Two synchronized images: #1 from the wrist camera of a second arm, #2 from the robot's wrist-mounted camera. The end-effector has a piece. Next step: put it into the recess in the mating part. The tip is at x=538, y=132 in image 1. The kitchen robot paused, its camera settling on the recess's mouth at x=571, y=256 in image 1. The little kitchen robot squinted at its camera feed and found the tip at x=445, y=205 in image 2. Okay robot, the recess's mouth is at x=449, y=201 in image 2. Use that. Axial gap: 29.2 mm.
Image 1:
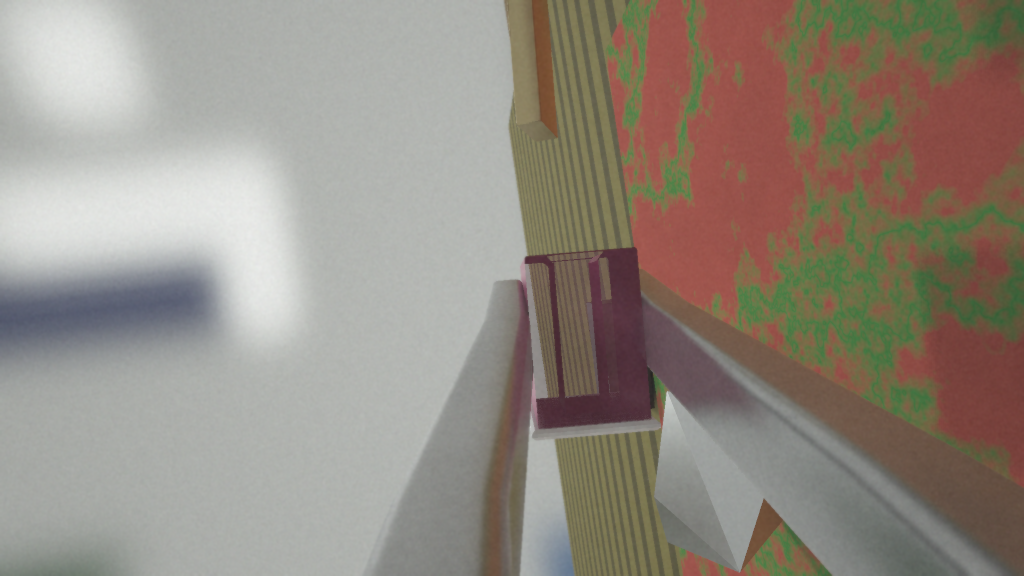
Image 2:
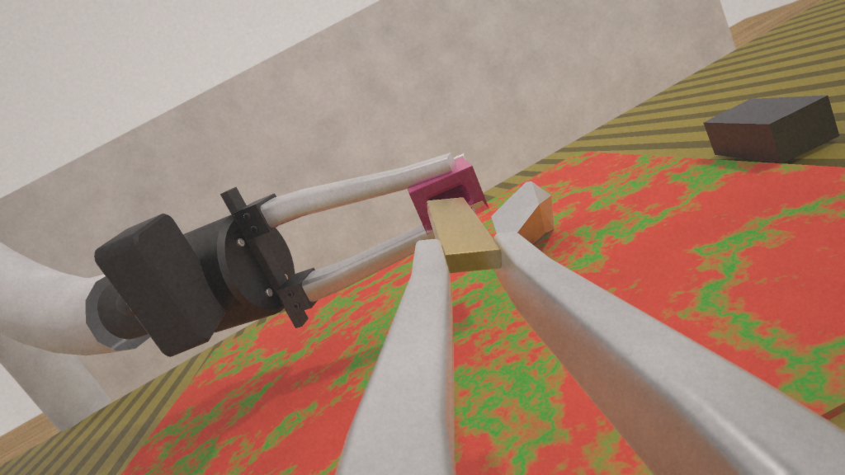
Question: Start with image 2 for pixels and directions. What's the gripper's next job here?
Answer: Twist the piece 18° counterclockwise, as seen from its rear end. Shift the piece 4.9 mm right and 4.0 mm down in the image. Then slide it straight in.
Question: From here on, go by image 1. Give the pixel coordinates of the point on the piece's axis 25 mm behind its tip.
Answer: x=530, y=24
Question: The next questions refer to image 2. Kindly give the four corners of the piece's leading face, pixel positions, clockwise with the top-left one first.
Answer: x=426, y=200, x=463, y=197, x=464, y=210, x=427, y=214
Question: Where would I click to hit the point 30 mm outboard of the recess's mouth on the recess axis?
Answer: x=457, y=214
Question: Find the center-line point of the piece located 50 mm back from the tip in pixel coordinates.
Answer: x=461, y=238
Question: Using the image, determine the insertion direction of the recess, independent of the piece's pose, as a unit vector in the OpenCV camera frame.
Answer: [-0.06, -0.28, 0.96]
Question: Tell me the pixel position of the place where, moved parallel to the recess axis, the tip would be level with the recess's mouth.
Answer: x=439, y=193
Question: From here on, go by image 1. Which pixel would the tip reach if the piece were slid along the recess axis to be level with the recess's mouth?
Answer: x=548, y=257
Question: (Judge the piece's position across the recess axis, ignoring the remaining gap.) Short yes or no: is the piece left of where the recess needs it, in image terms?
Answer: Yes
